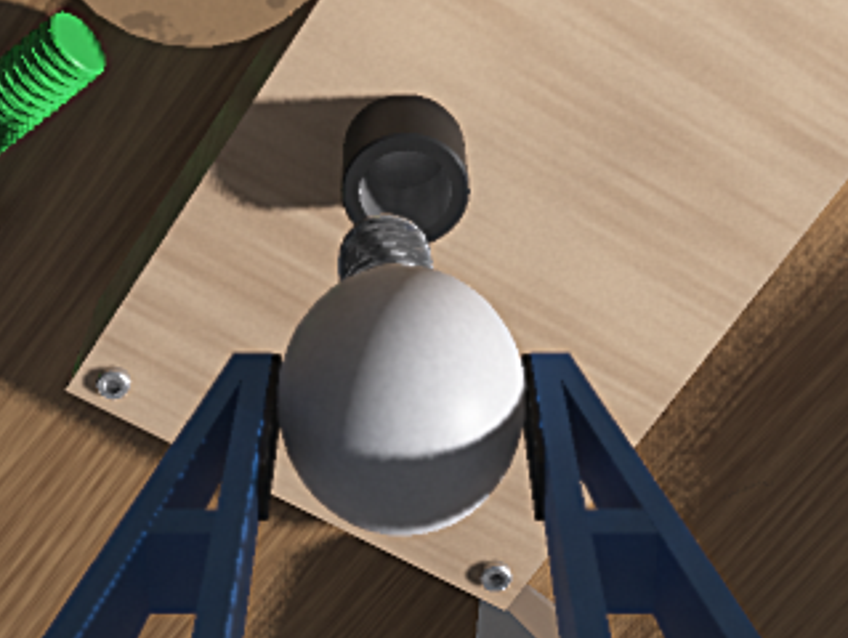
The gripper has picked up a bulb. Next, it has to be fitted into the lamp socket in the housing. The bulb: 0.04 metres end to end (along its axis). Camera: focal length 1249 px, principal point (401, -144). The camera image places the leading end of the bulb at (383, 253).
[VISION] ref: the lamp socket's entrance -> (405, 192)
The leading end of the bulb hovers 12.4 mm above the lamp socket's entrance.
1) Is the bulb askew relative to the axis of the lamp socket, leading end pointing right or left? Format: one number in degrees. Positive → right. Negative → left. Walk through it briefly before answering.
Leading end at (383, 253)
30 mm back along its center line: (403, 411)
If it were straight, that would be at (384, 418)
The difference has a component of 19.4 px right
At about 9.64 px/mm, that's 19.4 / 9.64 = 2.0 mm
Its back end leans asin(2.0 / 30) = 4° that way, so its leading end points left
So: -4
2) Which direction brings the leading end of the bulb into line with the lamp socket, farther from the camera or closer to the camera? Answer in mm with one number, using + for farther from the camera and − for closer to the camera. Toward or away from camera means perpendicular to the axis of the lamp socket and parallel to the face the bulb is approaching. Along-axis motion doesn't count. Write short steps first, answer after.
Leading end at (383, 253), lamp socket at (405, 192)
Gap along the axis ≈ 12.4 mm
Pushed straight in, it lands at (383, 202)
Its miss has a component of 9.4 px farther from the camera
Scale that way ≈ 6.55 px/mm
Offset = 9.4 / 6.55 = 1.4 mm
So: -1.4
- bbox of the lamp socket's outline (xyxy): [359, 151, 451, 233]
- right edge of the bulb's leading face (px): (428, 251)
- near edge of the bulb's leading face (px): (382, 213)
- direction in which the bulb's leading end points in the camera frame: [-0.08, -0.24, 0.97]
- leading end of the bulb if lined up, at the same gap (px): (407, 243)
